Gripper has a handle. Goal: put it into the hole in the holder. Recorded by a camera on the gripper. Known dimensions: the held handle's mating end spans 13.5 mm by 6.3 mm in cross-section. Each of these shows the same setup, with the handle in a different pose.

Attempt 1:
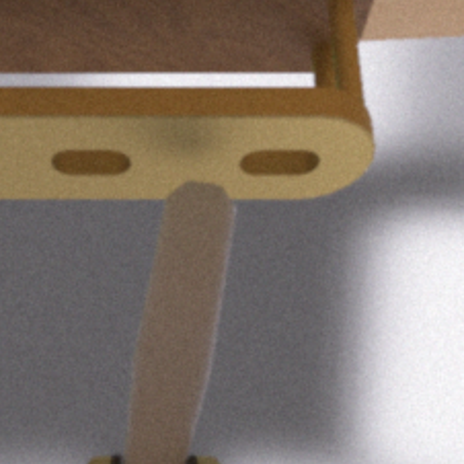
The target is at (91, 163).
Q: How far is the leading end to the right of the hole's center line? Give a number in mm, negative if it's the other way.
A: 22
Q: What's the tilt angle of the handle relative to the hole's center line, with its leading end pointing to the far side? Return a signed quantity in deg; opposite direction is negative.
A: 3.8
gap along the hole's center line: 6 mm

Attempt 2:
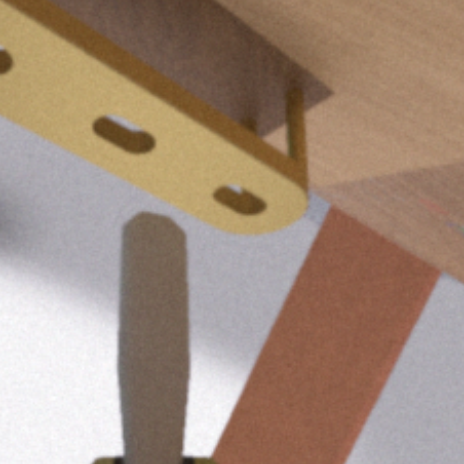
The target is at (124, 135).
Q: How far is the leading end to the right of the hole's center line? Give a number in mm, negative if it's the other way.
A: 7
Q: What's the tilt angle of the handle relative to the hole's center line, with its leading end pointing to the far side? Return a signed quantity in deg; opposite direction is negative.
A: 13.7
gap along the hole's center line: 22 mm

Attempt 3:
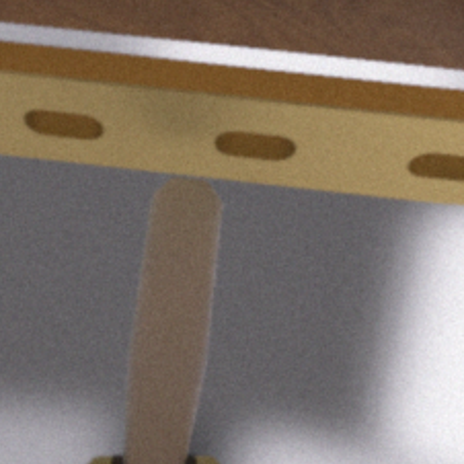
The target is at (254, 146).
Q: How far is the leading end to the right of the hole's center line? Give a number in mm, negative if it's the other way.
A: -12
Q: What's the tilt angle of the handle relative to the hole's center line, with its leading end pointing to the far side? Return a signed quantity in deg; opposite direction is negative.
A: 6.2
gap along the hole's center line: 7 mm

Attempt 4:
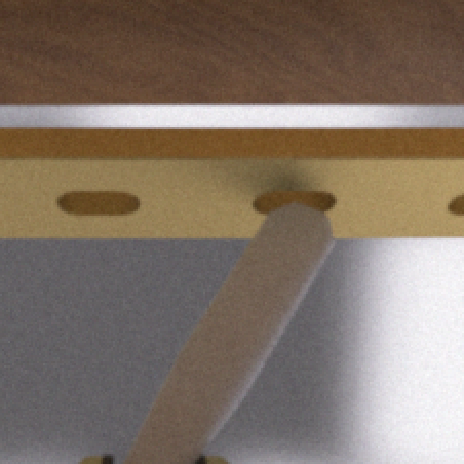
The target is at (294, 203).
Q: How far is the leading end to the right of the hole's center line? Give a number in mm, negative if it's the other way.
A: 3
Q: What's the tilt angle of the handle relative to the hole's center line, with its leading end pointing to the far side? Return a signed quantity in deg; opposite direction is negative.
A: 8.8
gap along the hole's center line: 2 mm

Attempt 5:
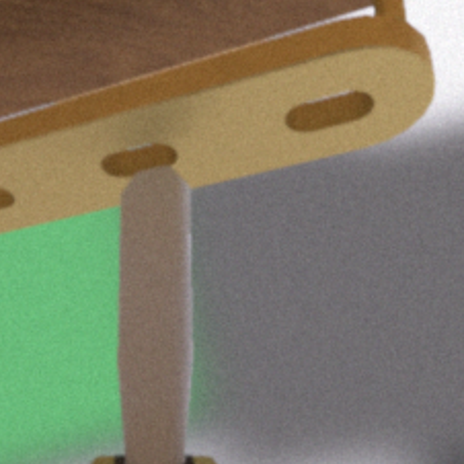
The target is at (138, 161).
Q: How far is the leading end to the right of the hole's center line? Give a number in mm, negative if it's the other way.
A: 3
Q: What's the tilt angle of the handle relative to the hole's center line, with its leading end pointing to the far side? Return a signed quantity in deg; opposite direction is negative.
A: 0.0
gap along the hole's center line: 5 mm

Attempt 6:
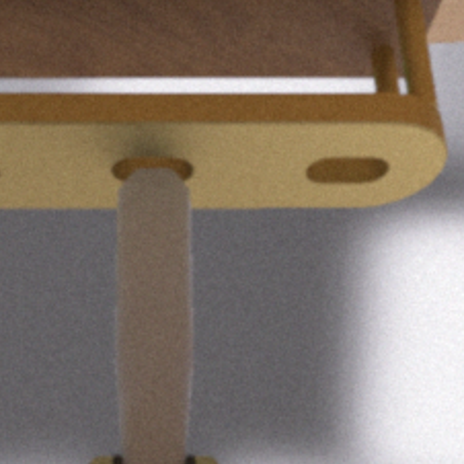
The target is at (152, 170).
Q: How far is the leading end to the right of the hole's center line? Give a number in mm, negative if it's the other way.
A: 0
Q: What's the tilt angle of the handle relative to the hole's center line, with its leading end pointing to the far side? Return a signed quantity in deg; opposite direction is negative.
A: -0.1
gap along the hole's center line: 1 mm

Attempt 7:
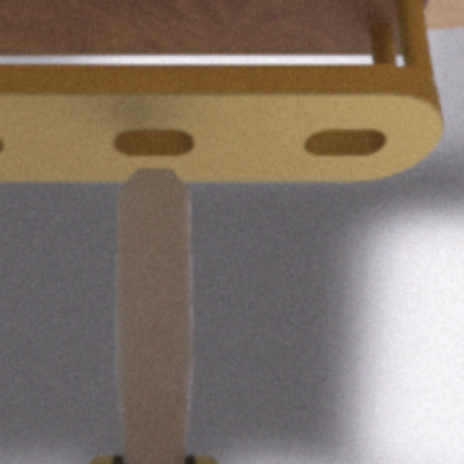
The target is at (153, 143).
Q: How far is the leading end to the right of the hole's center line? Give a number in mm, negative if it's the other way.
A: 0
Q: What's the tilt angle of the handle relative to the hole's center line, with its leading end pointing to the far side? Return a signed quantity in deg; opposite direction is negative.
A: 0.0
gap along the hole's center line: 7 mm

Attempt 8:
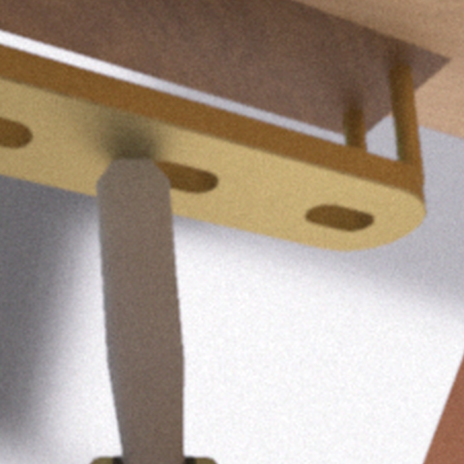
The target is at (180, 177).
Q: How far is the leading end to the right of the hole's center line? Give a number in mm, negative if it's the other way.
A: -9
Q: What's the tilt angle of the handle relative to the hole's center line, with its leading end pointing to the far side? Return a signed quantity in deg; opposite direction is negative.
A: -2.5
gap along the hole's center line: 1 mm
